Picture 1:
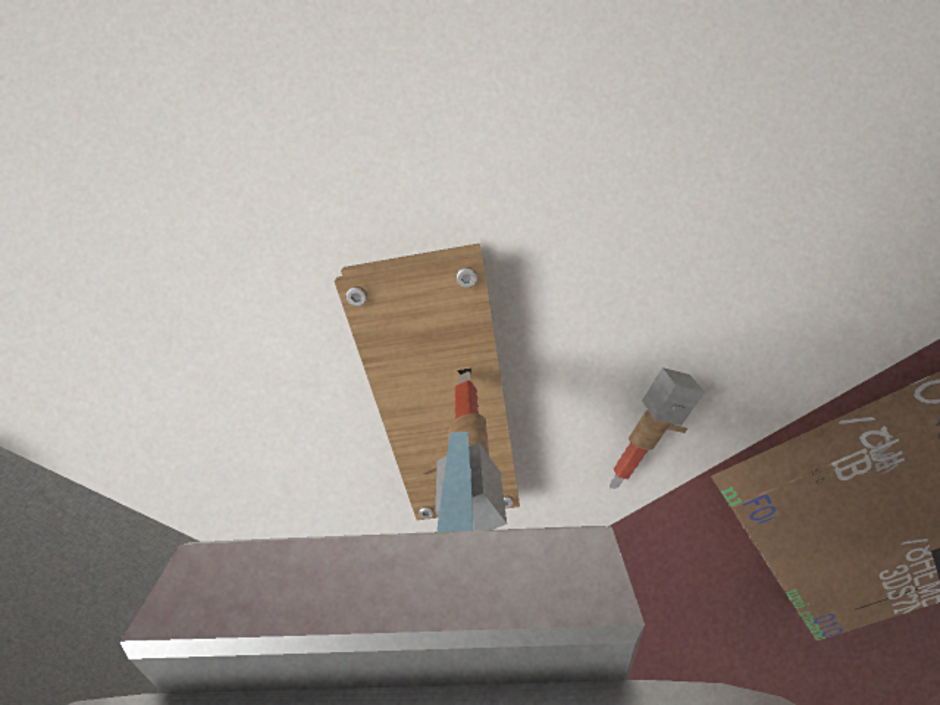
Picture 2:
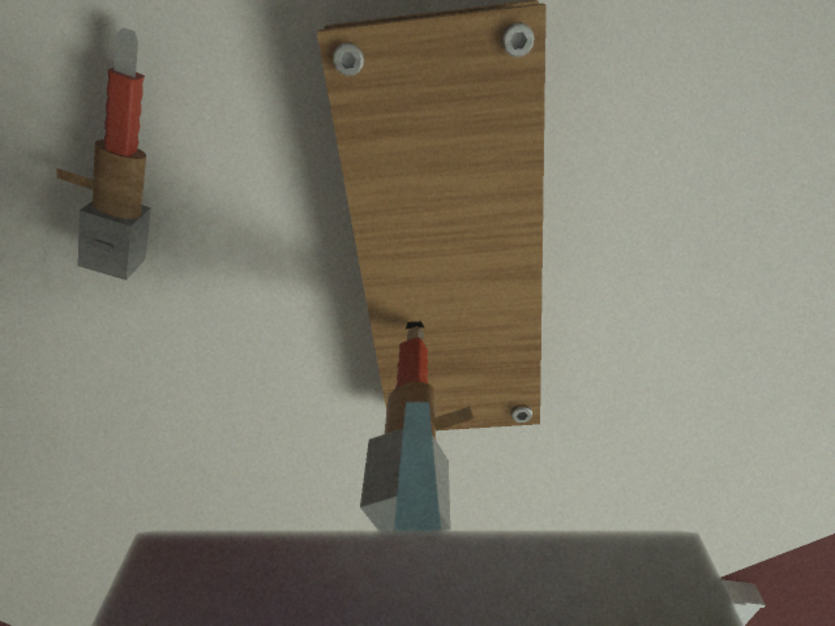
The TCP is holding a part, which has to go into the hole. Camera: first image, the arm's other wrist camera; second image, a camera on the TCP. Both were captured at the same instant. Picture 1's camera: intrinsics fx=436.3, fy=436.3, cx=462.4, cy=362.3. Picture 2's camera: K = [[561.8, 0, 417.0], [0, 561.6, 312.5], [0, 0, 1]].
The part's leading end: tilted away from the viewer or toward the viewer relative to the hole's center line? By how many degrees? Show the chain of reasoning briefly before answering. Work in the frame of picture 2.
If it were straight, the part would be seen about 34° from end-on
It's seen about 34° from end-on
Its back end leans 34 - 34 = 0°
Final answer: 0°

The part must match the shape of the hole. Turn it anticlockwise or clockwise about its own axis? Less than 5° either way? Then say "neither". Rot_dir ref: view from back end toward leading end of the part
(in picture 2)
Clockwise
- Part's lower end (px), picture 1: (465, 374)
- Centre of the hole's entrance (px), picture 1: (465, 371)
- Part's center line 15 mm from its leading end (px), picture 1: (466, 401)
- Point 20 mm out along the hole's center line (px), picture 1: (466, 407)
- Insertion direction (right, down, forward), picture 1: [-0.02, -0.52, 0.85]
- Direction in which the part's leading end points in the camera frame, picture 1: [-0.02, -0.52, 0.85]
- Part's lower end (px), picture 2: (414, 328)
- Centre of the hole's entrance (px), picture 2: (414, 325)
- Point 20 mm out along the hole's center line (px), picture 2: (412, 373)
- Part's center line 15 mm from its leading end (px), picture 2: (413, 364)
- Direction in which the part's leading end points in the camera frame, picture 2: [0.02, -0.54, 0.84]
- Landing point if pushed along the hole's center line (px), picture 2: (414, 325)
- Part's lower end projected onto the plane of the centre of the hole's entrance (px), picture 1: (464, 371)
